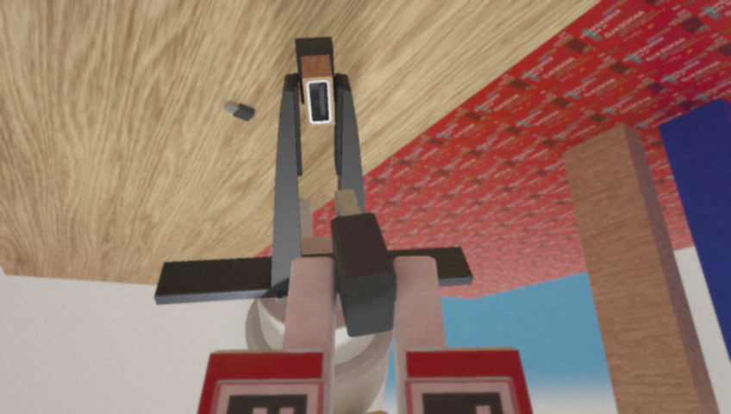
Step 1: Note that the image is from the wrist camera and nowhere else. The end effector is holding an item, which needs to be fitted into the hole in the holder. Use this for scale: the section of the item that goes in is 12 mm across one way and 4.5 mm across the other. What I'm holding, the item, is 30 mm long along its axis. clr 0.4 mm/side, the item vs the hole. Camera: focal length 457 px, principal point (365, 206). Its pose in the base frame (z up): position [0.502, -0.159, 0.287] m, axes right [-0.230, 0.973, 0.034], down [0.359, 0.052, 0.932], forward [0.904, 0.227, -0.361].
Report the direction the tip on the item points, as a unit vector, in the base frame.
[0.54, -0.05, -0.84]
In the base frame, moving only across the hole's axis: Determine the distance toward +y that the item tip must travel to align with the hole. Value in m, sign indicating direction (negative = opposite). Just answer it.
-0.0046
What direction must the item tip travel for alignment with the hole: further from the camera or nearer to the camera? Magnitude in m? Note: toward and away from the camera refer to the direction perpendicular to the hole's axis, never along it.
Nearer, 0.0066 m
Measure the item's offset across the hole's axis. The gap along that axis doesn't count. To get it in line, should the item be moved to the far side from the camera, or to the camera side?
To the camera side, 6.6 mm.
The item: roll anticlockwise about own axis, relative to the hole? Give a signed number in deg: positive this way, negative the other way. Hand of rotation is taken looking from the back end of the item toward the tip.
0
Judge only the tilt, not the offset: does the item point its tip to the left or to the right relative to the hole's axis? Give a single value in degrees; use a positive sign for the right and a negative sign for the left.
-4
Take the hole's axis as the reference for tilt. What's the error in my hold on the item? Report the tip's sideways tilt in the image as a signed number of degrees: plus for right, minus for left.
-4°
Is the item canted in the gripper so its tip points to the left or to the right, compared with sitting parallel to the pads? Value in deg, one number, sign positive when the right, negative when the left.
-11
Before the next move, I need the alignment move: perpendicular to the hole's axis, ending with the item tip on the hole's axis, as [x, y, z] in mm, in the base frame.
[-5.1, -4.6, -2.4]
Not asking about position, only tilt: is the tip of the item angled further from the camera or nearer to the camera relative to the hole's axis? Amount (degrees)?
Further, 7 degrees
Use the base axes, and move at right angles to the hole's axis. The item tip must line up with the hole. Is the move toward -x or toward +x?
-x
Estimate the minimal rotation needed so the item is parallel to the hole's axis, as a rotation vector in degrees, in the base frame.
[2, 8, 1]
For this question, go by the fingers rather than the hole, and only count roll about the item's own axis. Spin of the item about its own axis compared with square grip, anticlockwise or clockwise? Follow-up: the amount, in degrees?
Anticlockwise, 1 degree
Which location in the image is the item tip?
(344, 209)
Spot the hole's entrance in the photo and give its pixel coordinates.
(319, 102)
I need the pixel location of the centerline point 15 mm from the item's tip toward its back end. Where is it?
(356, 252)
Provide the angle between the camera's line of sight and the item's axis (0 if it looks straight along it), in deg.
38 degrees
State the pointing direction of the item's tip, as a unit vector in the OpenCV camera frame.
[-0.20, -0.59, 0.78]
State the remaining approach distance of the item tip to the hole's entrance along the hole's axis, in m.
0.0378 m
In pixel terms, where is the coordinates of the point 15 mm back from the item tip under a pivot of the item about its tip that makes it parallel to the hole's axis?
(351, 258)
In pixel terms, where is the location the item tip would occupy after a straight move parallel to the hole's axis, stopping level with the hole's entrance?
(332, 120)
